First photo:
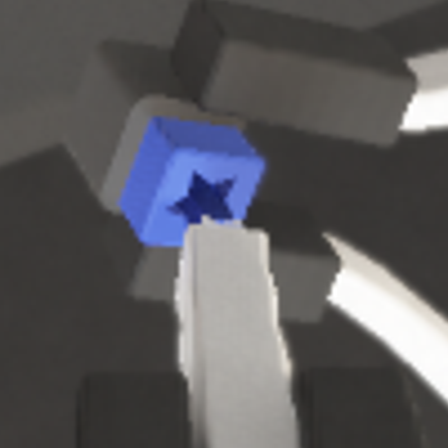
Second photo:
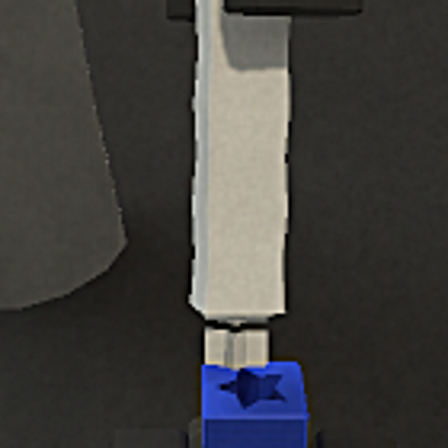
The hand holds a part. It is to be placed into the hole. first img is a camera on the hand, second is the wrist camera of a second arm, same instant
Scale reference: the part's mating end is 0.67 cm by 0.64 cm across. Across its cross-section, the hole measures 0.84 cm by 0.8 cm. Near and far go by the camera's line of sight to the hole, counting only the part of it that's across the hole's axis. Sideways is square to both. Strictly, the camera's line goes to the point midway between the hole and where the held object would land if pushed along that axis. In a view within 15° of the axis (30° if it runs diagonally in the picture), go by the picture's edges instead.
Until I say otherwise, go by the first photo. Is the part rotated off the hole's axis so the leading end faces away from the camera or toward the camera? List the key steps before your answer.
Leading end at (217, 240)
30 mm back along its center line: (236, 399)
If it were straight, that would be at (346, 426)
The difference has a component of 69.0 px toward the camera
At about 8.14 px/mm, that's 69.0 / 8.14 = 8.5 mm
Its back end leans asin(8.5 / 30) = 16° that way, so its leading end points away from the camera
So: Away
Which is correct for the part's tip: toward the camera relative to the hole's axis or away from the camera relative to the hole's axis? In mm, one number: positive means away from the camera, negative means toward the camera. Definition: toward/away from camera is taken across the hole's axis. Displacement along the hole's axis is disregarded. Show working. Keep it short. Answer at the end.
The first photo: leading end at (217, 240), hole at (203, 203)
The second photo: leading end at (236, 363), hole at (253, 387)
Let g be the gap along the axis, d the offset away from the first photo's camera, and s the offset to the right in the first photo
s ≈ -1.0 mm
In the first photo it looks 3.8 mm out along the axis: 0.64 g + 0.77 d = 3.8
In the second photo it looks 2.5 mm out along the axis: 0.82 g - 0.45 d - 0.34 s = 2.5
Solving: g = 3.7 mm, d = 1.9 mm
So: 1.9
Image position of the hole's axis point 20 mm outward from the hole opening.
(282, 316)
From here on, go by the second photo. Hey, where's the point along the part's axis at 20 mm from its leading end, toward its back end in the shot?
(239, 181)
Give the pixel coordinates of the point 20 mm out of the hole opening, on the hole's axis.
(257, 227)
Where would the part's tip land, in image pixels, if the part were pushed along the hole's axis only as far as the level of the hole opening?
(235, 391)
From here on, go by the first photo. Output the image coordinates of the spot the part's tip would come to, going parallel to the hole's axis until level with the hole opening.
(204, 220)
